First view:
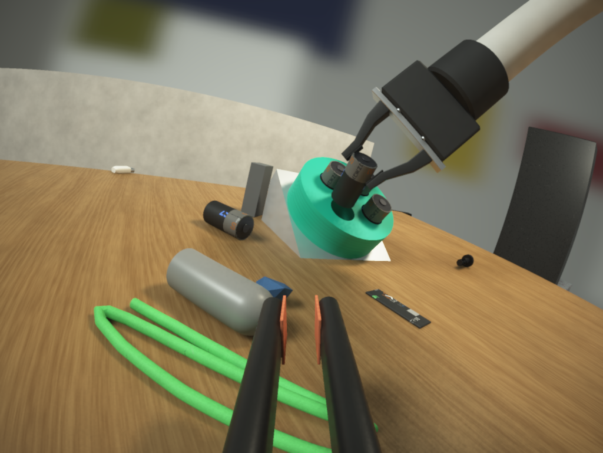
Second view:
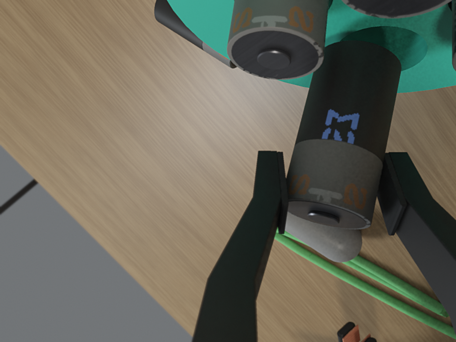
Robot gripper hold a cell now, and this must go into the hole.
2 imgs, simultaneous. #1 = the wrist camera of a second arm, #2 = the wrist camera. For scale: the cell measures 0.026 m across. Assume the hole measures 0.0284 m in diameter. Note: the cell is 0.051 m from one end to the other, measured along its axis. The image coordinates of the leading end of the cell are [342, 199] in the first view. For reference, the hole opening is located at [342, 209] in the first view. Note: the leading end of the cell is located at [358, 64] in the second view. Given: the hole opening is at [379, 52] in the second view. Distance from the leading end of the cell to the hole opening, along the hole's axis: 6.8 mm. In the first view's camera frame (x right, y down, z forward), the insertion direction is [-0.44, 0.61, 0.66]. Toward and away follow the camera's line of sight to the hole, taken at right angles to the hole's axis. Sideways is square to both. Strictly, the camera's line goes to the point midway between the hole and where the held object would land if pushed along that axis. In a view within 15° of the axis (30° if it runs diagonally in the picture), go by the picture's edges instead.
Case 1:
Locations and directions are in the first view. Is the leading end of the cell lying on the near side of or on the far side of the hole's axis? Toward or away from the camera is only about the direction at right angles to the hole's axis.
far side
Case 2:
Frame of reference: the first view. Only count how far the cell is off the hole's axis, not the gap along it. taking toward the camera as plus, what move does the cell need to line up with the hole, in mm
+3.7 mm
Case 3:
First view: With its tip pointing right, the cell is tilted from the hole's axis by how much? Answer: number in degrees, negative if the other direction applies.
7.6
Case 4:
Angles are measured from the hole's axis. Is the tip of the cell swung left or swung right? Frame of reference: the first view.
It's swung right.
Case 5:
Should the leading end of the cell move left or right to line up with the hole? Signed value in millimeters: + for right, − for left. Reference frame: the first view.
6.6
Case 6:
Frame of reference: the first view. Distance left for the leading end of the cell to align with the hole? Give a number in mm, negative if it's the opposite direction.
-6.6
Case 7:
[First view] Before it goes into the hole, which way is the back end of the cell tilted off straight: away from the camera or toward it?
The back end is tilted 1.9° away from the camera.
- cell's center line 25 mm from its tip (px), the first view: [353, 180]
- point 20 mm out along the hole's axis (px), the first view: [353, 196]
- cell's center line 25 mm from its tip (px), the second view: [341, 136]
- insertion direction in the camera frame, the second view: [0.14, -0.95, 0.28]
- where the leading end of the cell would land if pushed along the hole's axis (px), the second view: [359, 45]
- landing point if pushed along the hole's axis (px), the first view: [339, 203]
